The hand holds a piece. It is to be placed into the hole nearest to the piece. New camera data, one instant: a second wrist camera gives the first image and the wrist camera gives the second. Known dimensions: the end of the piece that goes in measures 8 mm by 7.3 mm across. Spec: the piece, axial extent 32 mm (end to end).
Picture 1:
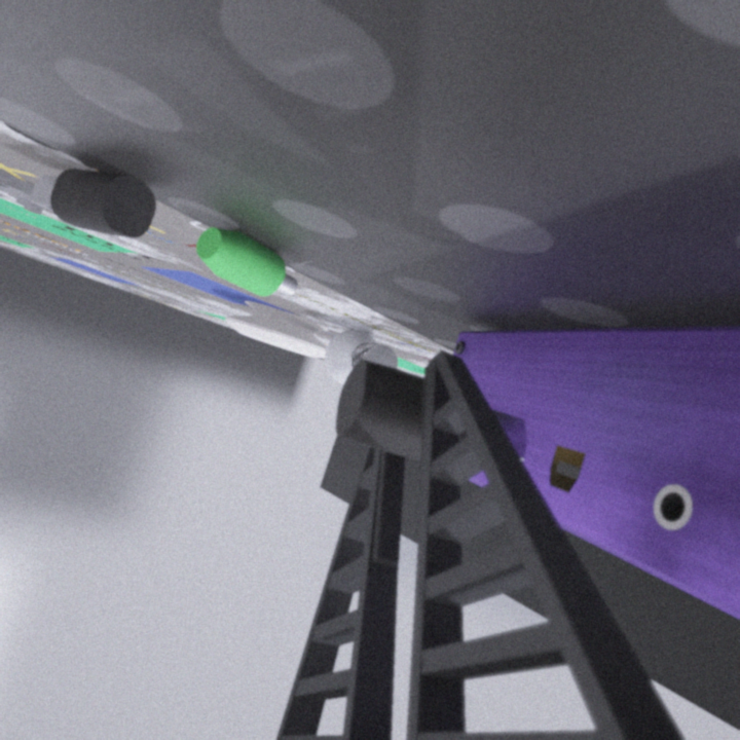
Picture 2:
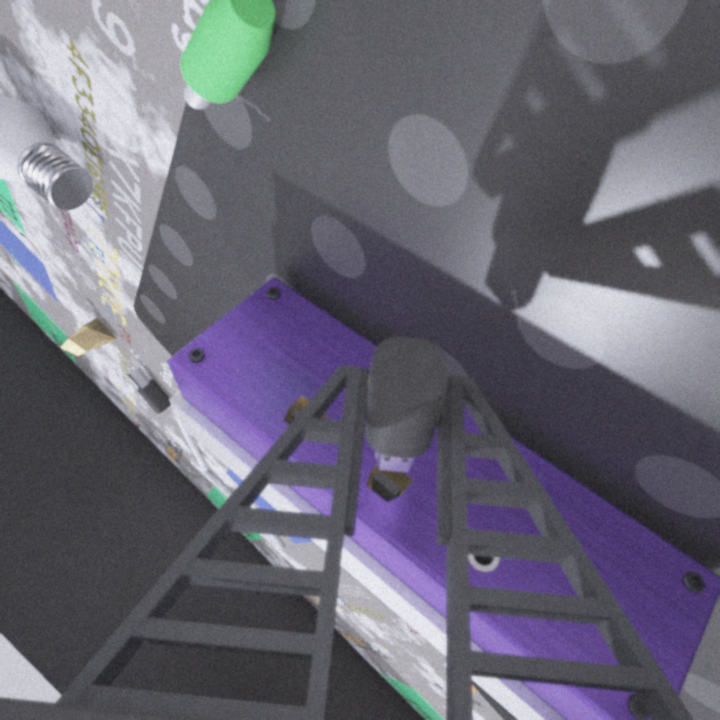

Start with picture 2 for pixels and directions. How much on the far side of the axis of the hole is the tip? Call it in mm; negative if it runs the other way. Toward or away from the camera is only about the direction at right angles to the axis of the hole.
+0.9

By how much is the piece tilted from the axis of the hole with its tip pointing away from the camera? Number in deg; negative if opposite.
+1

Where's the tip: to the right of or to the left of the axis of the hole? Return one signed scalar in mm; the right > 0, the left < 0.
+0.4

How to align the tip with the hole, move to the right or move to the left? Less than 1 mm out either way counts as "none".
none

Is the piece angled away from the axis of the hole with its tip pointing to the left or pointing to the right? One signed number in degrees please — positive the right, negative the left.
0

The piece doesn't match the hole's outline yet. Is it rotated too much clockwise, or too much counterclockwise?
It's rotated too much counterclockwise.

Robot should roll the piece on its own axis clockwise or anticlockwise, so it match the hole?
clockwise
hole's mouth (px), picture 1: [564, 469]
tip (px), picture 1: [513, 446]
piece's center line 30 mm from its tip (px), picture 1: [362, 401]
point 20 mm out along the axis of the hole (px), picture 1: [474, 440]
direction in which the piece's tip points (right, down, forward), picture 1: [0.90, 0.30, 0.31]
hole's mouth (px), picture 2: [387, 481]
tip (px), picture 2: [394, 454]
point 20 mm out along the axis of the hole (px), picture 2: [395, 440]
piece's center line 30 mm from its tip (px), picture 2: [408, 375]
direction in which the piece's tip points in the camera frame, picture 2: [-0.03, 0.57, 0.82]
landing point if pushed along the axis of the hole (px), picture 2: [390, 477]
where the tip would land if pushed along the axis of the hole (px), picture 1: [566, 463]

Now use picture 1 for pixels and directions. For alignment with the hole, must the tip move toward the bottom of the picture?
yes
